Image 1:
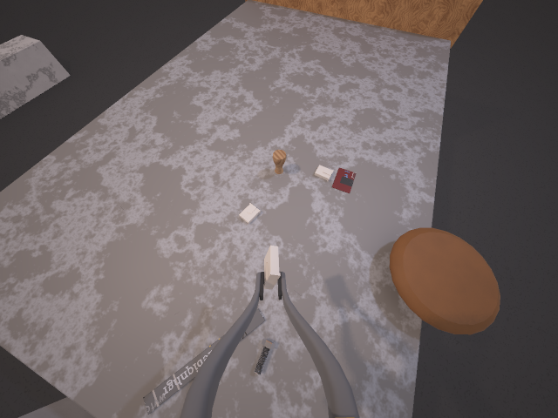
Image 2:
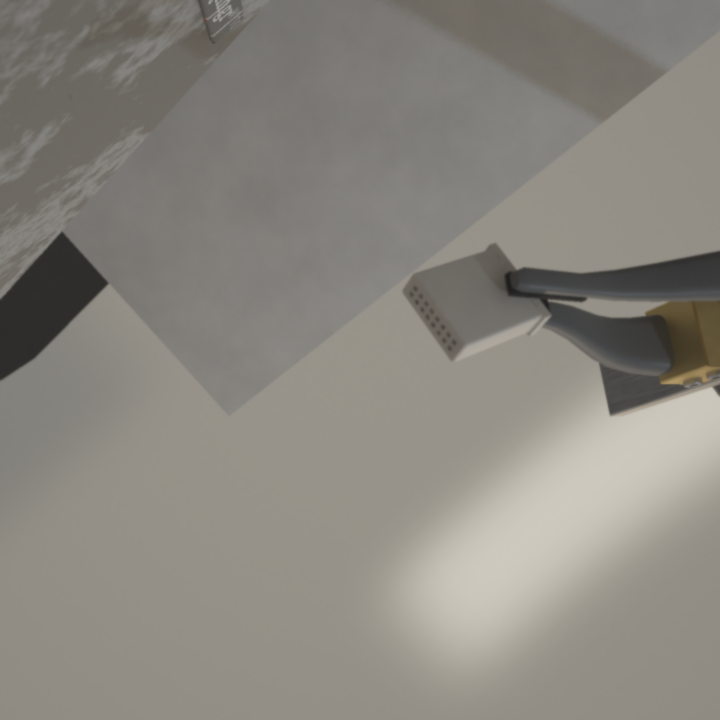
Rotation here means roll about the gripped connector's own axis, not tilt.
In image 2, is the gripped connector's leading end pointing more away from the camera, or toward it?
toward
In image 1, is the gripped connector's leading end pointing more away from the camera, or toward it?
away
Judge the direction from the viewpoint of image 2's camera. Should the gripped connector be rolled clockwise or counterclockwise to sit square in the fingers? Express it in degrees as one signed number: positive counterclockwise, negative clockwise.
-16.8
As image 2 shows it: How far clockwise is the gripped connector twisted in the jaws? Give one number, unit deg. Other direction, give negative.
-16.8
